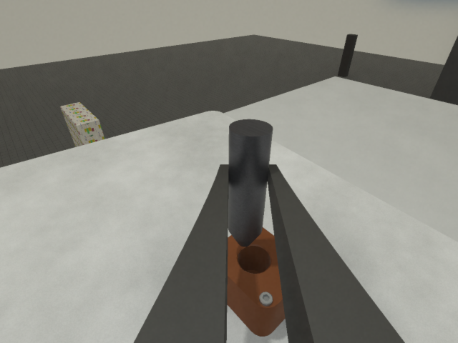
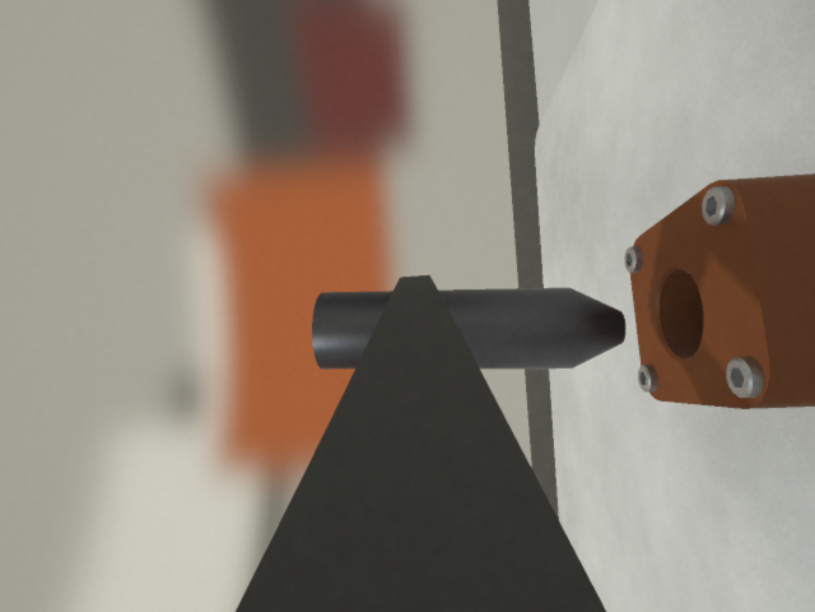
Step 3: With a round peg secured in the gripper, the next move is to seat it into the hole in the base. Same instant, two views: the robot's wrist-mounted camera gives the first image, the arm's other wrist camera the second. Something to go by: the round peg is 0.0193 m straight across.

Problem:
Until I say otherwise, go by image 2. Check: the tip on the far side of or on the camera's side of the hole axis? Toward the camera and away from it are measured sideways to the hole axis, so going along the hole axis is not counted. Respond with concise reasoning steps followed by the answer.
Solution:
Image 2: tip at (620, 327), hole at (677, 314)
Image 1: tip at (244, 241), hole at (254, 258)
Let g be the gap along the axis, d the offset away from image 2's camera, and s the offset downward in image 2
s ≈ 2.4 mm
In image 2 it looks 11.8 mm out along the axis: 0.9 g + 0.44 d = 11.8
In image 1 it looks -6.5 mm across the axis (right is positive): -0.7 d - 0.72 s = -6.5
Solving: g = 9.8 mm, d = 6.8 mm
=> far side
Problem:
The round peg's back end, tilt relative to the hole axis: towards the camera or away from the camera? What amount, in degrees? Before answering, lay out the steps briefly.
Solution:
If it were straight, the round peg would be seen about 70° from end-on
It's seen about 72° from end-on
Its back end leans 72 - 70 = 2° away from the camera, so its tip points towards the camera
=> 2 deg away
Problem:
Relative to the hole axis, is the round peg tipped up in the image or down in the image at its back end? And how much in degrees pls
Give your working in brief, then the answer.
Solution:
Tip at (620, 327)
50 mm back along its center line: (409, 329)
If it were straight, that would be at (408, 337)
The difference has a component of 7.4 px up in the image
At about 4.09 px/mm, that's 7.4 / 4.09 = 1.8 mm
Its back end leans asin(1.8 / 50) = 2° that way, so its tip points down in the image
=> 2 deg up
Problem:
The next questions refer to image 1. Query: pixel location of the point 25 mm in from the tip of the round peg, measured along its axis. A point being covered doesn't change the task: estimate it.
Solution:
(246, 208)
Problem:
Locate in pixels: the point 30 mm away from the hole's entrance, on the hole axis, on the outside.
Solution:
(257, 222)
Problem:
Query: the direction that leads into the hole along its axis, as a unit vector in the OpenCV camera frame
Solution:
[0.00, 0.82, 0.57]
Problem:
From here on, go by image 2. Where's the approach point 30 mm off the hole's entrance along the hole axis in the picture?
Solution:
(538, 320)
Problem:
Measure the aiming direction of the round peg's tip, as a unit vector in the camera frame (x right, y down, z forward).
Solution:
[0.99, -0.02, -0.10]
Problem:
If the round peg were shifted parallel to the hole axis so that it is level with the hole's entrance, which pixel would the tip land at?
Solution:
(663, 325)
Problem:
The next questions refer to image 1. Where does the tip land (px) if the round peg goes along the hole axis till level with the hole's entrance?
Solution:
(243, 252)
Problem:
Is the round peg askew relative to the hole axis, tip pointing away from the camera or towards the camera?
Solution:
towards
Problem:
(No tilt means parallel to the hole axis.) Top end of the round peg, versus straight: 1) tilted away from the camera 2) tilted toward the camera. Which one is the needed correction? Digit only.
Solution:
2
